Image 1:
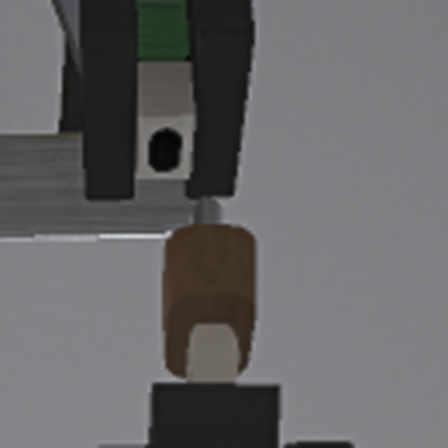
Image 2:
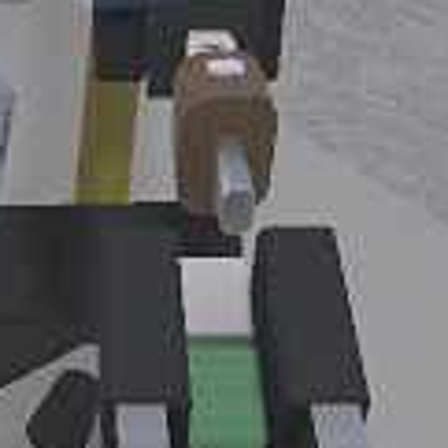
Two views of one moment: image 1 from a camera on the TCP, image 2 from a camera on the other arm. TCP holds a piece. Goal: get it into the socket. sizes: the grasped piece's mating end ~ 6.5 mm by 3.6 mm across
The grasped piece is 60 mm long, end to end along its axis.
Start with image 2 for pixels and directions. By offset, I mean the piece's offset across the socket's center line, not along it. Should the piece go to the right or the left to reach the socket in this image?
The left
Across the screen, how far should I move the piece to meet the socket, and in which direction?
4 mm to the left
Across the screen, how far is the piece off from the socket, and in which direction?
4 mm to the right
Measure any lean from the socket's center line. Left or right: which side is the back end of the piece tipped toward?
Left
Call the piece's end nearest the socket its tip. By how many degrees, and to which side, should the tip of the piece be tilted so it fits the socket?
3° to the left
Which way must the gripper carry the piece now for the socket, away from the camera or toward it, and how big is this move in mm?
Toward the camera, 1 mm.
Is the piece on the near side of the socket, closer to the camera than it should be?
No
